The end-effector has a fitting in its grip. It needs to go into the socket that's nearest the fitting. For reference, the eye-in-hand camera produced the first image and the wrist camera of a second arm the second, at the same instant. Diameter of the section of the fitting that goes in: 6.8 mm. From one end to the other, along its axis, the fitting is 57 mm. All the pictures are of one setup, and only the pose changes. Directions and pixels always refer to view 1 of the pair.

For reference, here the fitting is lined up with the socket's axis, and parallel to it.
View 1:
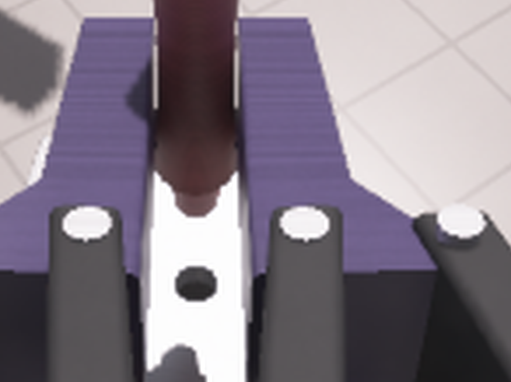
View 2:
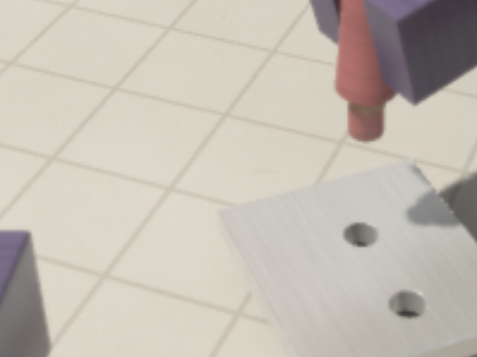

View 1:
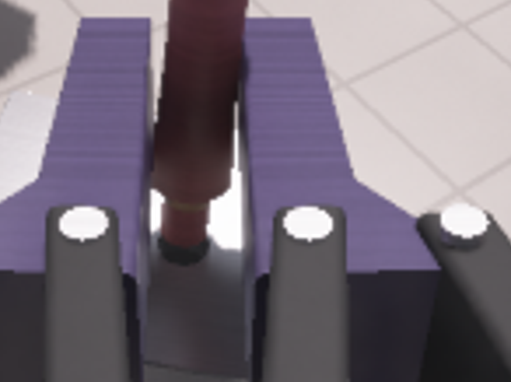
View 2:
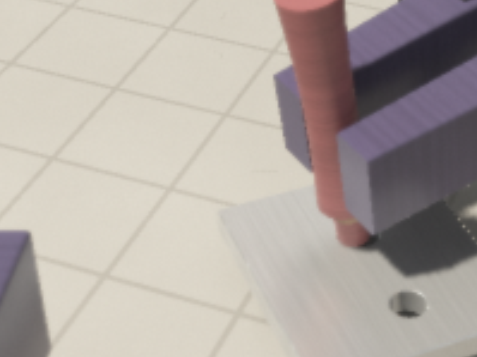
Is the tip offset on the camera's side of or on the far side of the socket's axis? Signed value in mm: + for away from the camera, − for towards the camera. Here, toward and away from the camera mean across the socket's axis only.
1.9
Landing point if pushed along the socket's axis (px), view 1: (183, 233)

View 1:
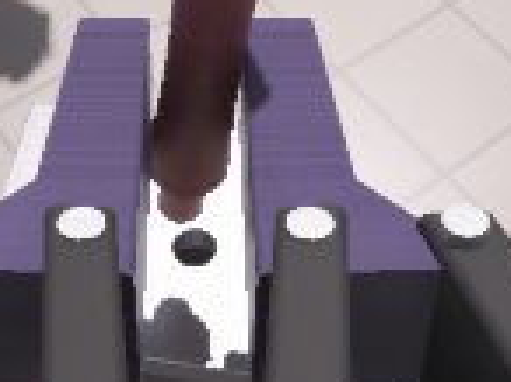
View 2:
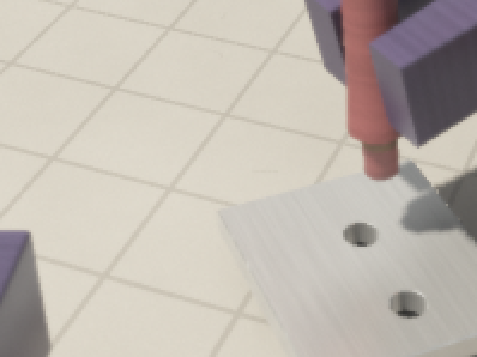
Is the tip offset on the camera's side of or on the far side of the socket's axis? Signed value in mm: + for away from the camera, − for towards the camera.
-2.7
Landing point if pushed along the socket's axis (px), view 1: (181, 262)

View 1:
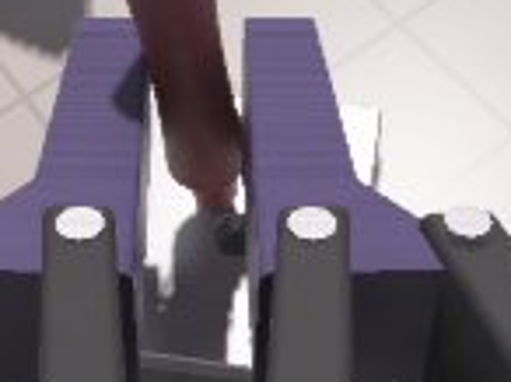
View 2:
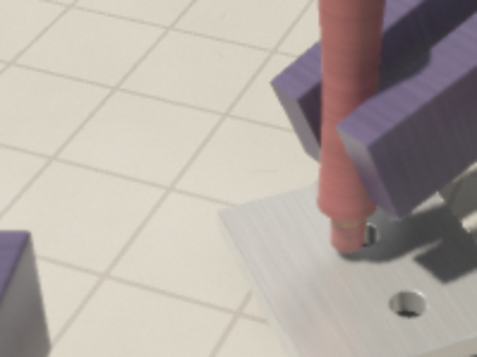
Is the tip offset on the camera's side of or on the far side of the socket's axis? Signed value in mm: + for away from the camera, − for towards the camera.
6.0
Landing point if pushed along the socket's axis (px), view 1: (218, 201)
